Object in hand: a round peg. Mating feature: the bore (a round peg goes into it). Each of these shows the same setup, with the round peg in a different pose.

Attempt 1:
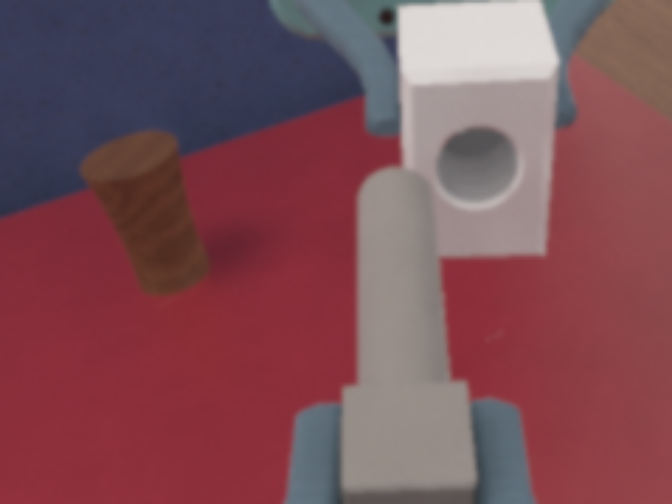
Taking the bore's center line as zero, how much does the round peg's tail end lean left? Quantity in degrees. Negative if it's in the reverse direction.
-1
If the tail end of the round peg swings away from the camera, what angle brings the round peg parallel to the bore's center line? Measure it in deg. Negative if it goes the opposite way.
-4
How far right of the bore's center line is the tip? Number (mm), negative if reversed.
-14.8

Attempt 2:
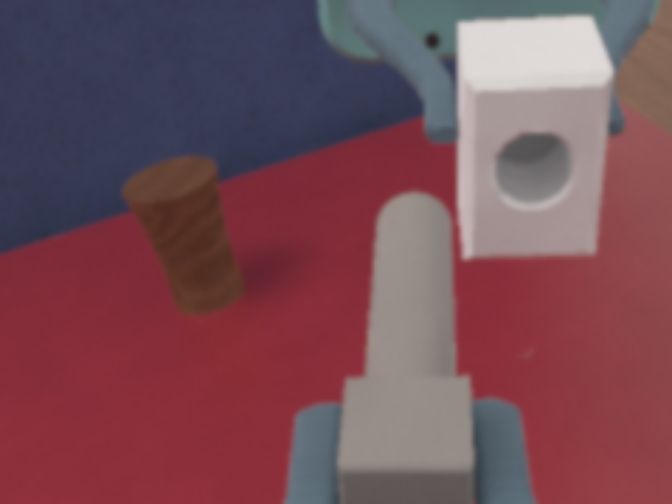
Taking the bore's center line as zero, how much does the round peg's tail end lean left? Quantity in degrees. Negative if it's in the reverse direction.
1
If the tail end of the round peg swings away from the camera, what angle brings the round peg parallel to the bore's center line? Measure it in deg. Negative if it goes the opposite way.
0
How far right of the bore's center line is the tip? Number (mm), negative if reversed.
-23.0

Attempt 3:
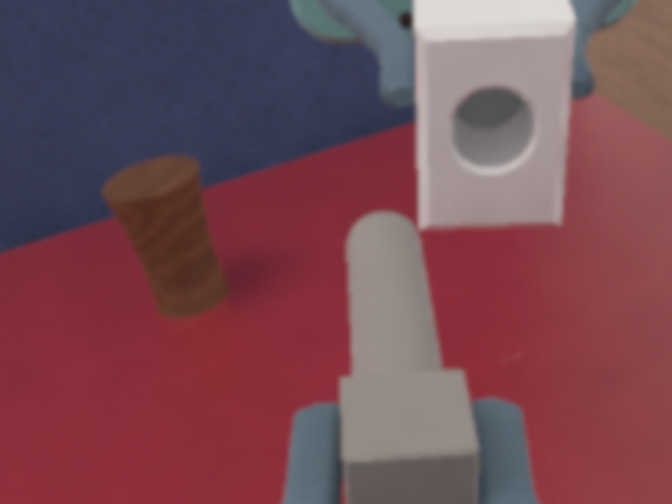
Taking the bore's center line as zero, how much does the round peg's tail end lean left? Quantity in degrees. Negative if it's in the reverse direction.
-4
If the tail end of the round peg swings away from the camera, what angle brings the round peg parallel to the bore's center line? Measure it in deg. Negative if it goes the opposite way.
3
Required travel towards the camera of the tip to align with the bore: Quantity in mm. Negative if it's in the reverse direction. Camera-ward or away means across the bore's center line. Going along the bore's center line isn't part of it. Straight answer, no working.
15.4
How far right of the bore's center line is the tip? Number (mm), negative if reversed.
-20.2

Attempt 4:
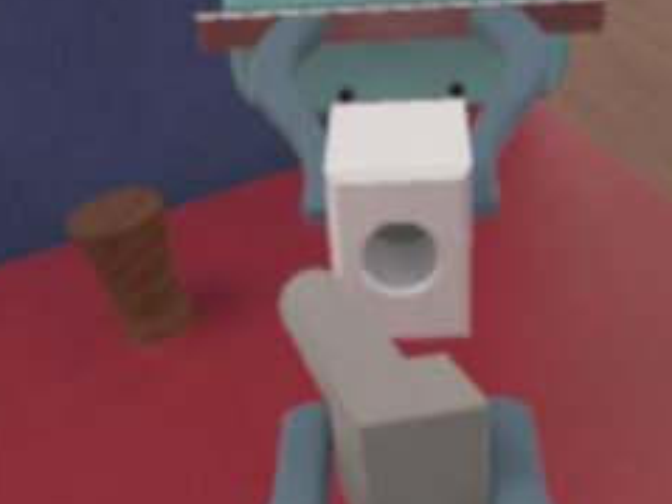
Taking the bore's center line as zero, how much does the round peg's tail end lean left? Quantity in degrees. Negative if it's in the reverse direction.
-14
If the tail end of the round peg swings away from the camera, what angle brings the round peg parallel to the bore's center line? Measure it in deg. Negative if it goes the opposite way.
17
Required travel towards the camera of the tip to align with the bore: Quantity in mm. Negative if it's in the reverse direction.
2.2
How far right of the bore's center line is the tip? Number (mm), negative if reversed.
-15.6

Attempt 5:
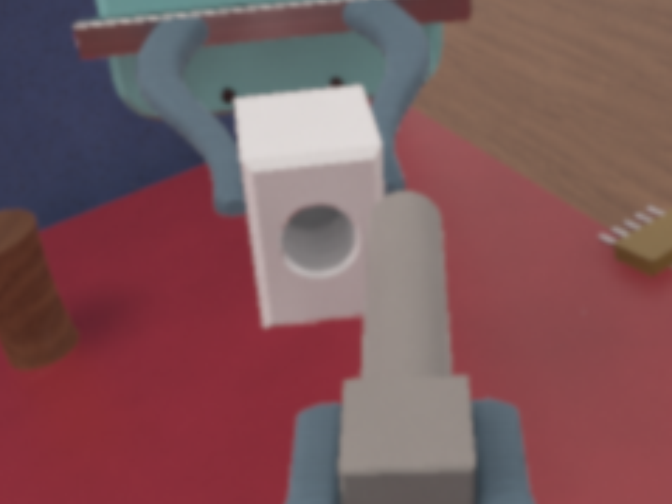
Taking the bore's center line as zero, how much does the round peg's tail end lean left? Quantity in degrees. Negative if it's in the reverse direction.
9
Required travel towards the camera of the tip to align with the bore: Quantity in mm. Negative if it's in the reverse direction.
-10.1
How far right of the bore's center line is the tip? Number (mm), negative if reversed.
16.2

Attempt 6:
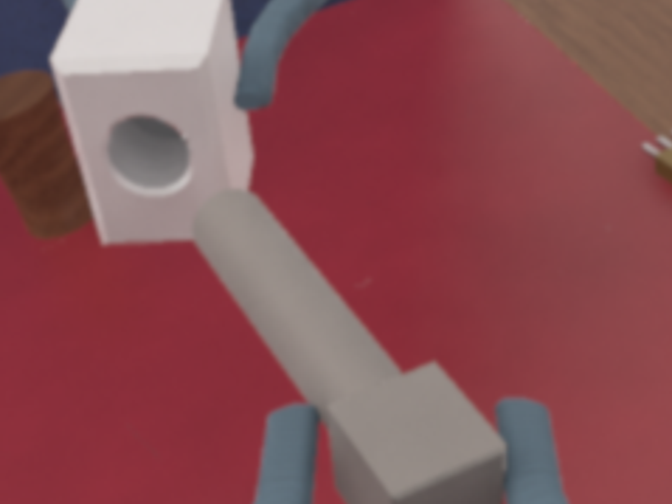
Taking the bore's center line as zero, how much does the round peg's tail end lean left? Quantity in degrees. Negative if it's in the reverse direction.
-27
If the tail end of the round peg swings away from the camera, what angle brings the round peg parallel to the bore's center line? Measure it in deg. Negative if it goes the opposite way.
11
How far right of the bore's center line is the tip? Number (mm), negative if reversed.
16.2

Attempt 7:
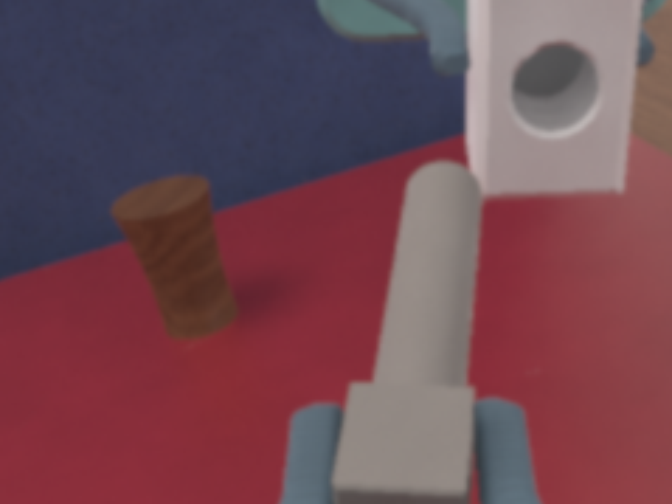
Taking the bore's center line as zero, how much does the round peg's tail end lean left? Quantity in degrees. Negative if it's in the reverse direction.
8
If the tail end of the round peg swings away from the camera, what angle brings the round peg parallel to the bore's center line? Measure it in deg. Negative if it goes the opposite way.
-9
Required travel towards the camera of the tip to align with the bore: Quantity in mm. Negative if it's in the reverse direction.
9.6
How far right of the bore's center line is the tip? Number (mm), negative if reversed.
-22.1

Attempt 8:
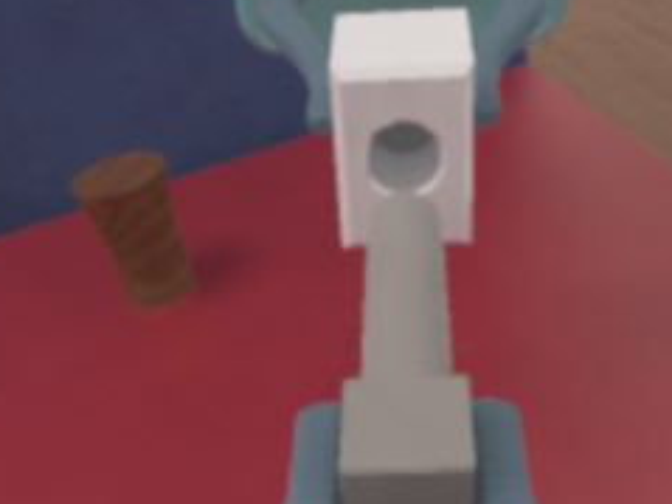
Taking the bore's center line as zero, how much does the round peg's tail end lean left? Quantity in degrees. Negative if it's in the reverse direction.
0
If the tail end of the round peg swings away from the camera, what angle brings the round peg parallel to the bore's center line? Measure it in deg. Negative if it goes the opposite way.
0
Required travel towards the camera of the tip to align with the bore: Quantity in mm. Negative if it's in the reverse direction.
0.0
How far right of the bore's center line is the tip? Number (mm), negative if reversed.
0.0
